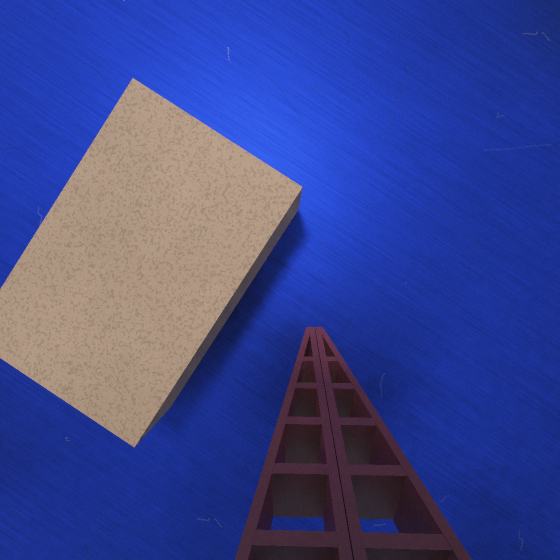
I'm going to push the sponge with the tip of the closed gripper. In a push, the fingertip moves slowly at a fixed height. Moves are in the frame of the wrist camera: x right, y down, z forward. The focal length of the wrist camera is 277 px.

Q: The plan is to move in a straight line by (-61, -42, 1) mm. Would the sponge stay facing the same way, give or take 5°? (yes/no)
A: no

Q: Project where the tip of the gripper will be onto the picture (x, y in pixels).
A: (144, 223)

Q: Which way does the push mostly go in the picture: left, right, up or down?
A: left

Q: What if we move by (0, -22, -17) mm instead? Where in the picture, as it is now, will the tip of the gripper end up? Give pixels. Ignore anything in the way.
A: (320, 278)

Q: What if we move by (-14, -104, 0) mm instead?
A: (275, 52)

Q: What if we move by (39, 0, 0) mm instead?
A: (423, 340)

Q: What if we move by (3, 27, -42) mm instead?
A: (352, 514)
